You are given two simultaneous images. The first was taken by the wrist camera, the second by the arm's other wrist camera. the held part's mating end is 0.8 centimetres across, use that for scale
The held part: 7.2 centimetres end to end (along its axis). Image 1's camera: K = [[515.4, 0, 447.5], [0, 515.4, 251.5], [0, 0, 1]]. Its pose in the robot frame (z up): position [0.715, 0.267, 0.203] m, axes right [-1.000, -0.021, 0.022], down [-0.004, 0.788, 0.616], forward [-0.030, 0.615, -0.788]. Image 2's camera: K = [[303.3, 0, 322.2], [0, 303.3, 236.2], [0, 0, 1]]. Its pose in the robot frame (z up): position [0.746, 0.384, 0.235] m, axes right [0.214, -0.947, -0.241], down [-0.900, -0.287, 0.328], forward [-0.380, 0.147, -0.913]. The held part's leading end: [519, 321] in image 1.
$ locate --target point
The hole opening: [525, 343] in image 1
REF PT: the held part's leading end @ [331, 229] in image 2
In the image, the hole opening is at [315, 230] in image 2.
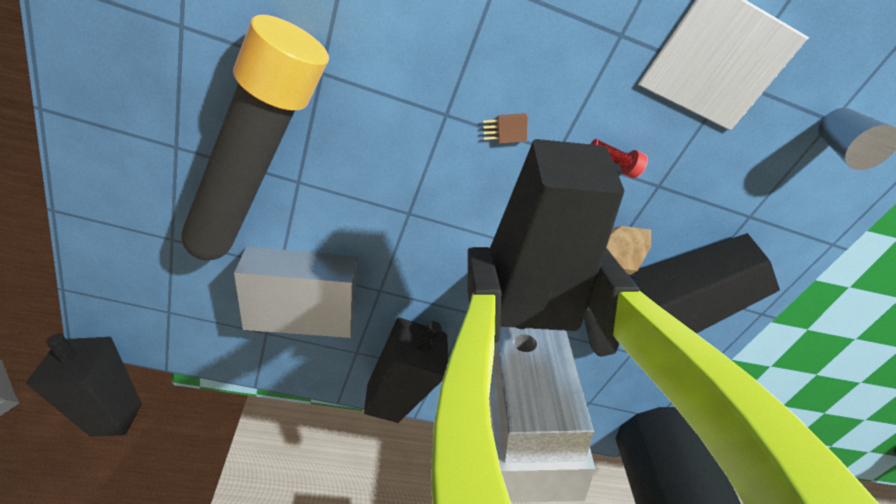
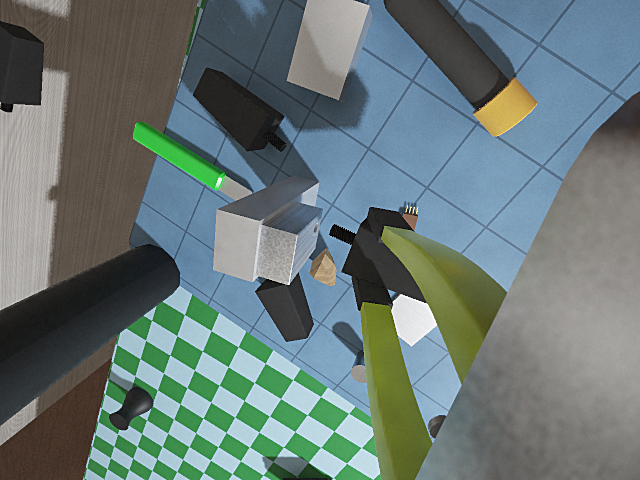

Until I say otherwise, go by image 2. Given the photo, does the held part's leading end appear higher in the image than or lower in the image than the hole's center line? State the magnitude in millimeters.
3.1 mm higher

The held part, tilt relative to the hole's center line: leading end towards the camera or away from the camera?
away

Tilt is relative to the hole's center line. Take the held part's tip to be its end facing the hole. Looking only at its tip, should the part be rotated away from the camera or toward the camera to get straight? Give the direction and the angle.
Toward the camera, 4°

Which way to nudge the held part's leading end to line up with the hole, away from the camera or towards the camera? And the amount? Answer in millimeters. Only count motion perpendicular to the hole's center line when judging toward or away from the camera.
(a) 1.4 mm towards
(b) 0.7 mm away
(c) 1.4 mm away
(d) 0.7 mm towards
a

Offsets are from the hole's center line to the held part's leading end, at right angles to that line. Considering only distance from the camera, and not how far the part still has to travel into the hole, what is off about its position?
It is too far from the camera

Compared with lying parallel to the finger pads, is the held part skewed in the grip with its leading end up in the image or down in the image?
up
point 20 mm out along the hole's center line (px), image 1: [529, 305]
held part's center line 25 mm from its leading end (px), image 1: [536, 277]
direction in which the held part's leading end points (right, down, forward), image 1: [-0.12, 0.70, 0.70]
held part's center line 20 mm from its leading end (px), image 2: [362, 243]
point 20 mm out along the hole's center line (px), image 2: [347, 239]
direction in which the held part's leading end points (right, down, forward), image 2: [-0.88, -0.41, 0.22]
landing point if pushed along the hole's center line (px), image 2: [317, 225]
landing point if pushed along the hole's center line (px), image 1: [518, 338]
